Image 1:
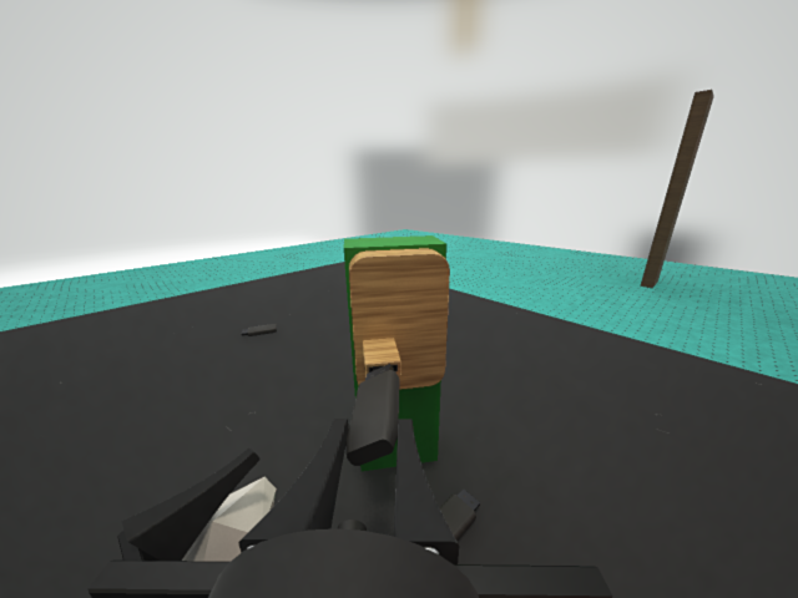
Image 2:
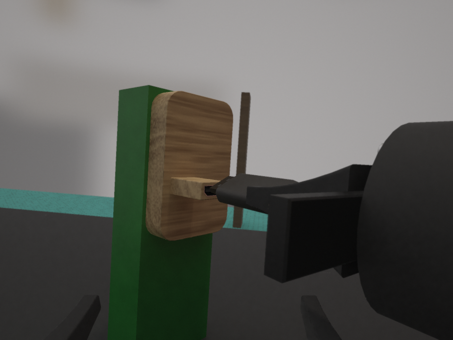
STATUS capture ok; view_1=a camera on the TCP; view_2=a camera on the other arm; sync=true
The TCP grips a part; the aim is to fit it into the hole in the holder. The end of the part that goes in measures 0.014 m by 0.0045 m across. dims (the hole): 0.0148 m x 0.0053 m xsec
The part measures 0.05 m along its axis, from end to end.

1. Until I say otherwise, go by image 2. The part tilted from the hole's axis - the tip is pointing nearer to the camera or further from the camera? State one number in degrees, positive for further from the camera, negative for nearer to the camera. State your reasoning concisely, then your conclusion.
If it were straight, the part would be seen about 48° from end-on
It's seen about 38° from end-on
Its rear end leans 48 - 38 = 10° nearer to the camera, so its tip points further from the camera
=> 10
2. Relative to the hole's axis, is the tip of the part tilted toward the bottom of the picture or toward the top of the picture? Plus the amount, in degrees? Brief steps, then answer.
Tip at (220, 185)
20 mm back along its center line: (245, 190)
If it were straight, that would be at (249, 189)
The difference has a component of 1.0 px toward the bottom of the picture
At about 2.04 px/mm, that's 1.0 / 2.04 = 0.5 mm
Its rear end leans asin(0.5 / 20) = 1° that way, so its tip points toward the top of the picture
=> Up, 1 degree
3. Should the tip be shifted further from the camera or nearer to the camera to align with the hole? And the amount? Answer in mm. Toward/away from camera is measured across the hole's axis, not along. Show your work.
Image 2: tip at (220, 185), hole at (214, 190)
Image 1: tip at (380, 371), hole at (383, 370)
Let g be the gap along the axis, d the offset away from image 2's camera, and s the offset downward in image 2
s ≈ -3.3 mm
In image 2 it looks 2.8 mm out along the axis: 0.73 g + 0.68 d + 0.01 s = 2.8
In image 1 it looks -1.6 mm across the axis (right is positive): 0.96 d - 0.27 s = -1.6
Solving: g = 6.3 mm, d = -2.6 mm
=> Further, 2.6 mm
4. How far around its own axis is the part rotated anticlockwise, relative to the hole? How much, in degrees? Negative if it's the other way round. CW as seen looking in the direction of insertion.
27
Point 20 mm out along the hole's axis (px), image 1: (387, 394)
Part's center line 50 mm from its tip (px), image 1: (369, 452)
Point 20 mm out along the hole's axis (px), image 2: (241, 195)
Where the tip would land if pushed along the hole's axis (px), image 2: (211, 184)
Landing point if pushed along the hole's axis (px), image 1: (379, 365)
